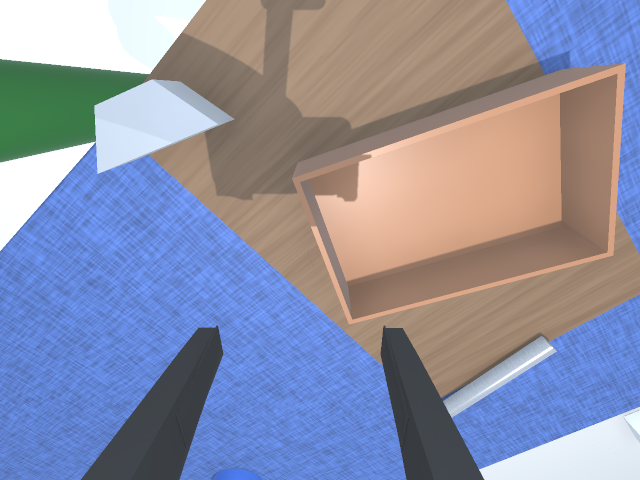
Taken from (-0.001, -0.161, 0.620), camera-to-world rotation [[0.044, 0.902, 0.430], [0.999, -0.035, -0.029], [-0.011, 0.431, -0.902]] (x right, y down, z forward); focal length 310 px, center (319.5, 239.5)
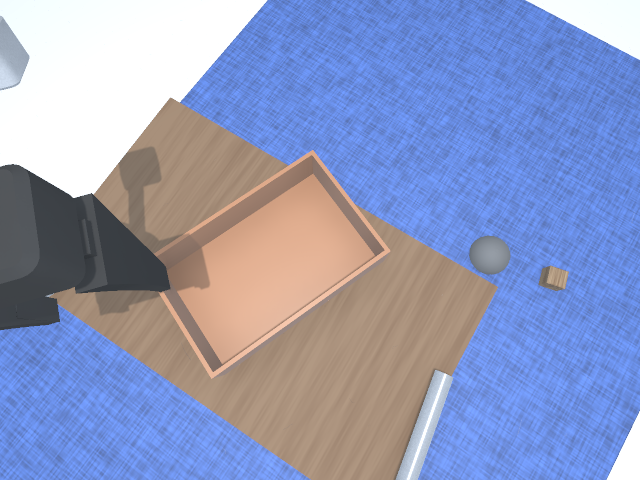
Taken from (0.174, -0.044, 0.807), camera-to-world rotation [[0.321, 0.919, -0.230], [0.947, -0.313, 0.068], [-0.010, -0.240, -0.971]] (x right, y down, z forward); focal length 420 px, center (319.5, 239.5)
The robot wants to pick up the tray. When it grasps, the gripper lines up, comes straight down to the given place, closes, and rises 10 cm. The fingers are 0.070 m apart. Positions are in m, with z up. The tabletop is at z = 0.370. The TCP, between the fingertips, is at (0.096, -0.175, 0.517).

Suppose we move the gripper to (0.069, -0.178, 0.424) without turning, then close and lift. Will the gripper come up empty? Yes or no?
Yes

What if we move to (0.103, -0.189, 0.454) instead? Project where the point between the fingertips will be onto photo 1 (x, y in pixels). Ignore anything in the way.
(286, 277)

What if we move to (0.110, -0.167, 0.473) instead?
(321, 304)
